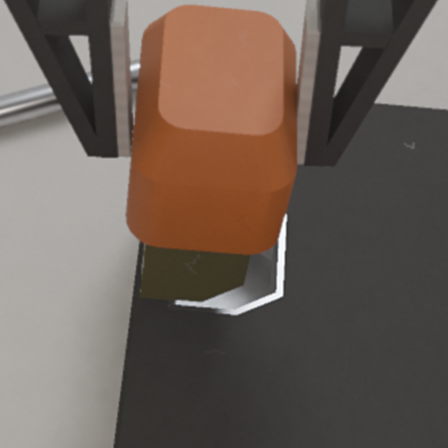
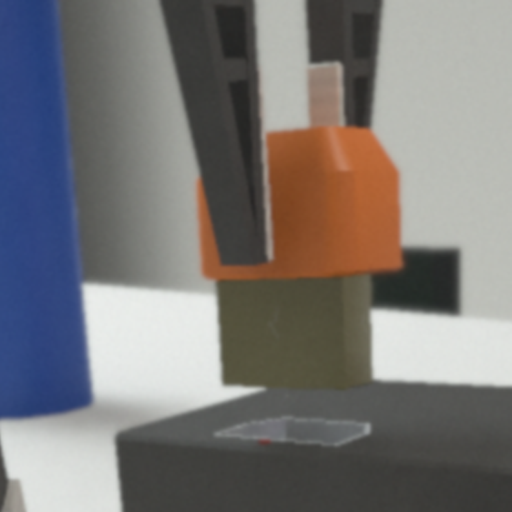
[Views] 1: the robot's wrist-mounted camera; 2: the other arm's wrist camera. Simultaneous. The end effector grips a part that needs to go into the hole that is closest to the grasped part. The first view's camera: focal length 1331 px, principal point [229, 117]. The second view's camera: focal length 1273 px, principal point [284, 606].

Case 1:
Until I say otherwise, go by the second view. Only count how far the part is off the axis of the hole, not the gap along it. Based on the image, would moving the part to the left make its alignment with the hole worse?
No
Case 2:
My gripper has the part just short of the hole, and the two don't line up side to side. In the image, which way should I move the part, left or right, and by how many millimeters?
Left, 1 mm
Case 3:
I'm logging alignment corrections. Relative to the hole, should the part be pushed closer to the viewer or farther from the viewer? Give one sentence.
It should be pushed farther from the viewer.
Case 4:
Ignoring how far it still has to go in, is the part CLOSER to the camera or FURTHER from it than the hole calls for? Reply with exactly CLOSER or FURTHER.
CLOSER
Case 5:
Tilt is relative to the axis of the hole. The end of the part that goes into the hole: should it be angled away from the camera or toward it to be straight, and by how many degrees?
Away from the camera, 3°
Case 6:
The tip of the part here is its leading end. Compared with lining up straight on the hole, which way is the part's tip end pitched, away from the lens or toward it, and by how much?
Toward the lens, 3°
